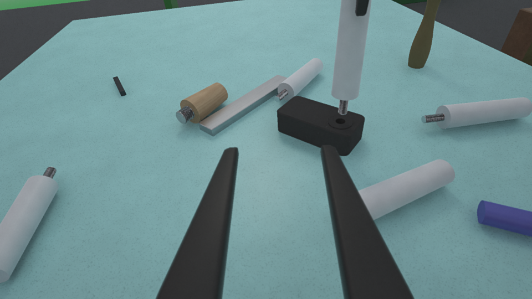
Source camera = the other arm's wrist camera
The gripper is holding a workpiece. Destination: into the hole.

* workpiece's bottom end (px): [342, 112]
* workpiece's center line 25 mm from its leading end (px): [345, 88]
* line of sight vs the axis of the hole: 55.4°
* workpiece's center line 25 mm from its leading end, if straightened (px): [345, 88]
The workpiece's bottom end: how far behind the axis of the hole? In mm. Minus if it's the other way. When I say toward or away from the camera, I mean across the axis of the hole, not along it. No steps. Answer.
0.7
